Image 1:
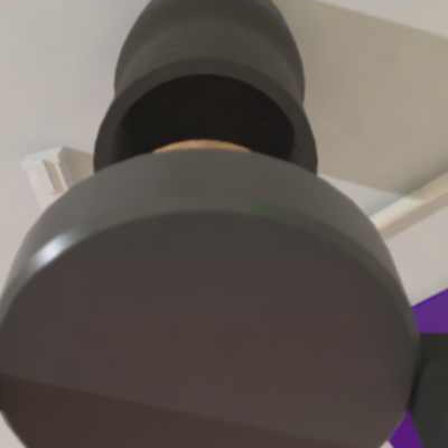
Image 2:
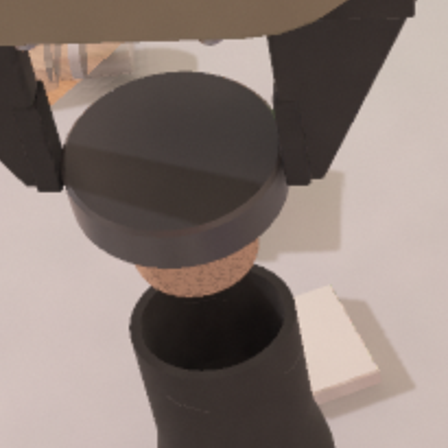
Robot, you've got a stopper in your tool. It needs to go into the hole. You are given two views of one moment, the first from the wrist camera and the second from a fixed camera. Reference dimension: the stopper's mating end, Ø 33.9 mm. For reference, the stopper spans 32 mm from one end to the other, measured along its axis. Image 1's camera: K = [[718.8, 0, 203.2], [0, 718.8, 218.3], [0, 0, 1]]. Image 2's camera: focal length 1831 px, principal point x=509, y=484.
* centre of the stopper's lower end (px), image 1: x=202, y=227
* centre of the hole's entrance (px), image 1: x=205, y=170
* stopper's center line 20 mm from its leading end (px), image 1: x=203, y=314
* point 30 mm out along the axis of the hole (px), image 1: x=200, y=250
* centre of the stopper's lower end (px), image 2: x=196, y=247
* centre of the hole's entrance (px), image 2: x=212, y=317
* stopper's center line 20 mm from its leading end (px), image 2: x=181, y=187
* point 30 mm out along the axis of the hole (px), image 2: x=190, y=223
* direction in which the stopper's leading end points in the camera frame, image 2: [0.01, 0.54, 0.84]
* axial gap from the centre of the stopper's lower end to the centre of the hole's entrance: 23 mm
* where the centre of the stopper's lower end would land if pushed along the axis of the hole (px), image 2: x=213, y=317
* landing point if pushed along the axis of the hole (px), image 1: x=205, y=170
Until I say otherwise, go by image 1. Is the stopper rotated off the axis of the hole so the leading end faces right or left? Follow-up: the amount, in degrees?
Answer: 2° left
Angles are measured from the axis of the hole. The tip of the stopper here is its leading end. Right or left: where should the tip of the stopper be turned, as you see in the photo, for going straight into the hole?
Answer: right
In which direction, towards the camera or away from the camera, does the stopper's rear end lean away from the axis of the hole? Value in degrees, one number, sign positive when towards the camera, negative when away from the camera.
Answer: -6
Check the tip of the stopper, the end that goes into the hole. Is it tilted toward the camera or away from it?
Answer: Toward the camera
